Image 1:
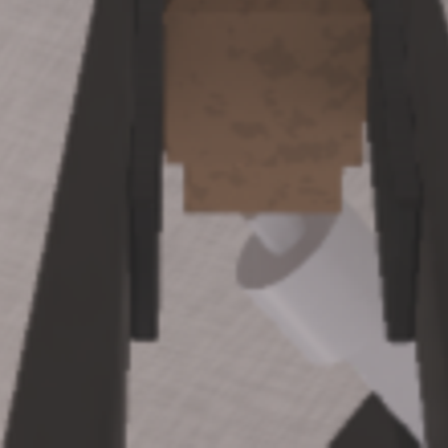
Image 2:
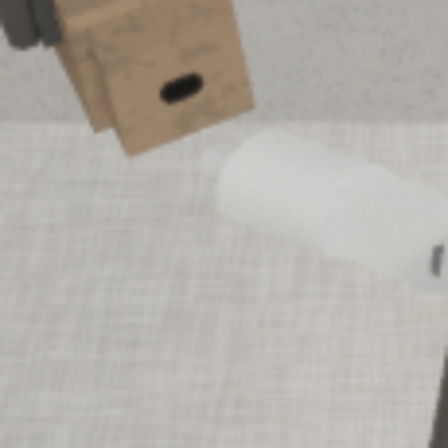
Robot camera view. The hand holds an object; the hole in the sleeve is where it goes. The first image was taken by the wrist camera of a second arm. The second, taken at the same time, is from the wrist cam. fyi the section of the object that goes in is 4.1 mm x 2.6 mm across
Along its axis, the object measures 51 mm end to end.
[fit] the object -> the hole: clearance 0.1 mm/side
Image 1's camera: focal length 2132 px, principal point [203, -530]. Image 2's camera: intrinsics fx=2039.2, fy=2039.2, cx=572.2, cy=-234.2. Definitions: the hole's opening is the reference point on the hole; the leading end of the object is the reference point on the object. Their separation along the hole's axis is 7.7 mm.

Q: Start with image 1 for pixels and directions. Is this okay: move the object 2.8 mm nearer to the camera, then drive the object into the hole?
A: No. Swing the object's back end 33.6° to the left and 2.1° nearer to the camera, pivoting on its tip. Twist it 27.4° anticlockwise, as seen from its back end. Then make that move, and guide it straight in.
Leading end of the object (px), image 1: [258, 202]
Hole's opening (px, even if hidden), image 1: [261, 161]
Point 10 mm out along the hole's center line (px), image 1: [259, 245]
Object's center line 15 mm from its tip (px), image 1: [346, 301]
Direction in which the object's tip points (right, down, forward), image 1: [-0.55, -0.74, -0.39]
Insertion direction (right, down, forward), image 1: [0.00, -0.89, -0.45]
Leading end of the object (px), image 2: [212, 157]
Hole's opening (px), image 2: [181, 88]
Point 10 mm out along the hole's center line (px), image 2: [216, 150]
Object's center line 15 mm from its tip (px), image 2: [343, 206]
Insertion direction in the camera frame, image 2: [-0.47, -0.46, 0.76]
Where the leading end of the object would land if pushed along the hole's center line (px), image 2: [186, 110]
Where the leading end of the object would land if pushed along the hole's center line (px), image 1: [259, 138]
